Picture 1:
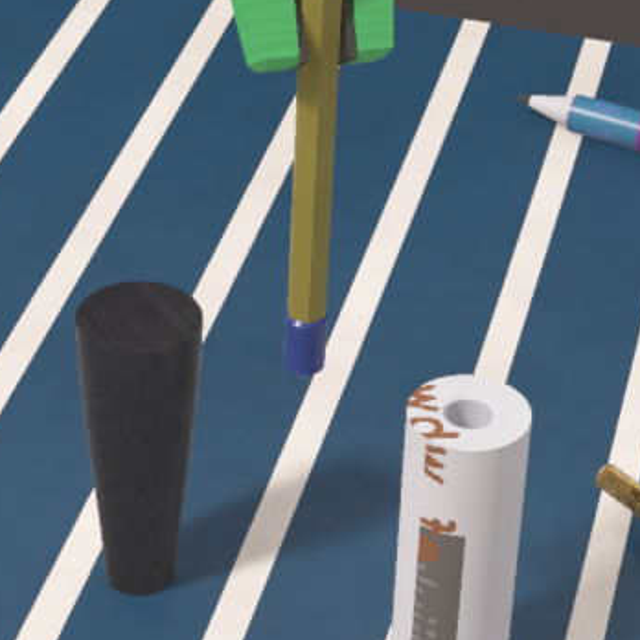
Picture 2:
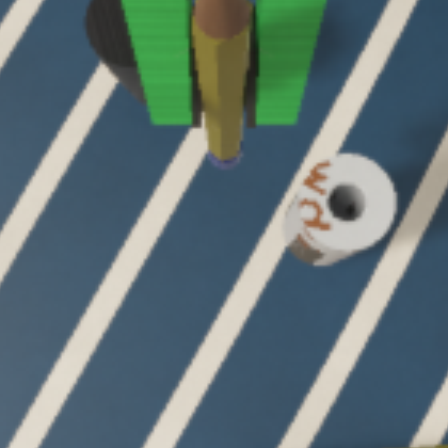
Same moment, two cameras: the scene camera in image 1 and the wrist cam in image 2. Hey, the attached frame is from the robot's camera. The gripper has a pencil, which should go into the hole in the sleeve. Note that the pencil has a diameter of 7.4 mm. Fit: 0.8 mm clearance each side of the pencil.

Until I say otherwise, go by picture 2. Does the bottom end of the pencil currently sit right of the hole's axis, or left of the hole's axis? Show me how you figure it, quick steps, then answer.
Leading end at (225, 153), hole at (347, 202)
Gap along the axis ≈ 7.5 mm
Pushed straight in, it lands at (225, 159)
Its miss has a component of 122.2 px left
Scale that way ≈ 4.26 px/mm
Offset = 122.2 / 4.26 = 28.7 mm
=> Left
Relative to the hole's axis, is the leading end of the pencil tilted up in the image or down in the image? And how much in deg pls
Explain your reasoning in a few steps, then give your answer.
Leading end at (225, 153)
50 mm back along its center line: (224, 112)
If it were straight, that would be at (224, 105)
The difference has a component of 6.6 px down in the image
At about 5.56 px/mm, that's 6.6 / 5.56 = 1.2 mm
Its back end leans asin(1.2 / 50) = 1° that way, so its leading end points up in the image
=> Up, 1°
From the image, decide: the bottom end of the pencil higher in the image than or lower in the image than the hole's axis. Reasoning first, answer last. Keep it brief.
Leading end at (225, 153), hole at (347, 202)
Gap along the axis ≈ 7.5 mm
Pushed straight in, it lands at (225, 159)
Its miss has a component of 43.6 px up in the image
Scale that way ≈ 4.22 px/mm
Offset = 43.6 / 4.22 = 10.3 mm
=> Higher
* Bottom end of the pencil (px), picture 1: (304, 367)
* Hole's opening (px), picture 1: (469, 412)
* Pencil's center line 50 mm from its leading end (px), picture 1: (314, 135)
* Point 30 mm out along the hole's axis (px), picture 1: (481, 277)
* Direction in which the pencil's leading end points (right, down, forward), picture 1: [-0.10, 0.81, 0.57]
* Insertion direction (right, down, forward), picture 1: [-0.10, 0.83, 0.55]
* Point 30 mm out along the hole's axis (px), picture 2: (366, 184)
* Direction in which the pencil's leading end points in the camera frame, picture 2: [0.00, 0.20, 0.98]
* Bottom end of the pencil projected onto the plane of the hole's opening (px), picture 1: (302, 400)
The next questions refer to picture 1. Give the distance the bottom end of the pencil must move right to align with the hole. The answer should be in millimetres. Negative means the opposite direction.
30.5
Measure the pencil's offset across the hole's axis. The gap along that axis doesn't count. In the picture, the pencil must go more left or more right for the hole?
More right
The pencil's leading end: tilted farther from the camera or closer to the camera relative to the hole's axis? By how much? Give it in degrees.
Farther, 1°
